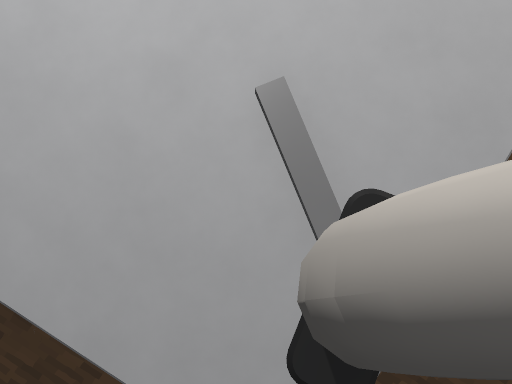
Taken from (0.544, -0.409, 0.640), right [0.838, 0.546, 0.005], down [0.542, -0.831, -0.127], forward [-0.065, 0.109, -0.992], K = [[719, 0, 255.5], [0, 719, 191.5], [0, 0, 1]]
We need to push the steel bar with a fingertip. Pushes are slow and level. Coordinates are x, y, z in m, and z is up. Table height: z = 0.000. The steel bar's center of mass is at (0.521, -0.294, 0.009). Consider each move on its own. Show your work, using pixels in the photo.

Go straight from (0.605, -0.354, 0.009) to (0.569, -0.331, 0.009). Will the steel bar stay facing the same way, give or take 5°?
Center of mass: (301, 160)
Path: (344, 268) to (324, 224)
Looking along the push, its line passes 0.004 m left of the center of mass.
That leaves almost no lever to turn it.
Answer: Yes.

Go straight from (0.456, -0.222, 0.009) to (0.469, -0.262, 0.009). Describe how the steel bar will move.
Center of mass: (301, 160)
Path: (283, 55) to (271, 100)
Looking along the push, its line passes 0.040 m right of the center of mass.
Pushing on the right turns it counterclockwise.
Answer: It slides, and turns counterclockwise by about 10° (seen from above).
